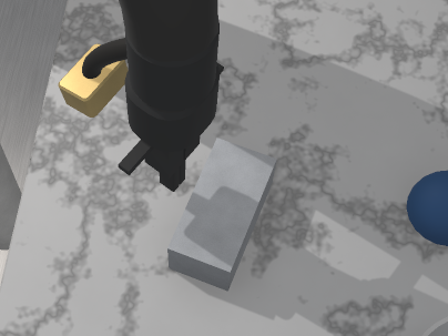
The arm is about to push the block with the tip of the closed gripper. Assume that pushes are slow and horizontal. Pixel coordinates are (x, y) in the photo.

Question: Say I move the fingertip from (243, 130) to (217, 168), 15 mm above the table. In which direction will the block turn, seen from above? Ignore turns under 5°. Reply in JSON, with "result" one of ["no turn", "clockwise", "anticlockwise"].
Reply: {"result": "anticlockwise"}
